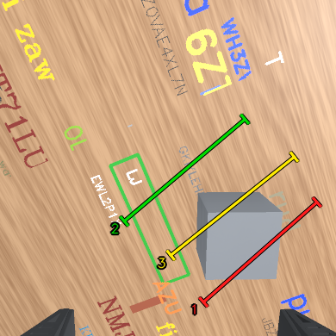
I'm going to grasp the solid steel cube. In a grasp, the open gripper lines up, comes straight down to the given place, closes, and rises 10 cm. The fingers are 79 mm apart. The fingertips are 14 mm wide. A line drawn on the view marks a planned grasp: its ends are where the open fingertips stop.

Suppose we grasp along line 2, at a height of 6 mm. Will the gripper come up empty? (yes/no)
yes
